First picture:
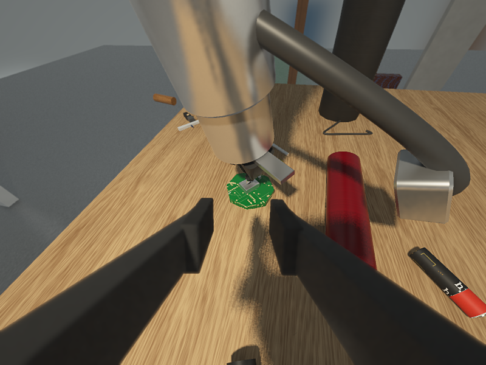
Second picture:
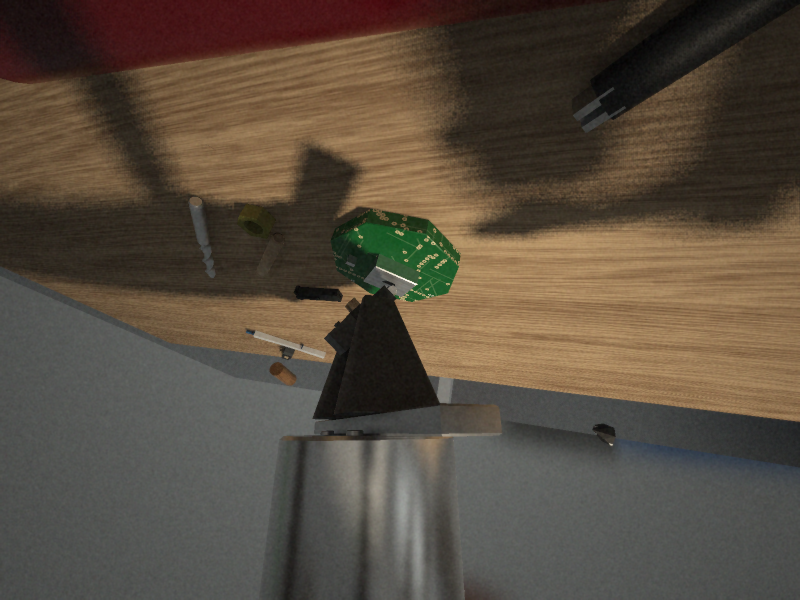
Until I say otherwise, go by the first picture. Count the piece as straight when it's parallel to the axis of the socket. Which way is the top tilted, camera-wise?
Away from the camera.
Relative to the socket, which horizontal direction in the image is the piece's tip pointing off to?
Left
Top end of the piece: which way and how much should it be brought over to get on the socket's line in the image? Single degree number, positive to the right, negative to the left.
-22.1°
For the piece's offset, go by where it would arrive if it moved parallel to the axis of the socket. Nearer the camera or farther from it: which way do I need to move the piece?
Farther from it.
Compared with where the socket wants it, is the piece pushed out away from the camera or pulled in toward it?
Pulled in
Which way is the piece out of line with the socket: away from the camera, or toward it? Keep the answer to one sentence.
It is out of line toward the camera.
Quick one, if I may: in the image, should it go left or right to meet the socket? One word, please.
right
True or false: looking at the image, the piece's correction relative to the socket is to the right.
True
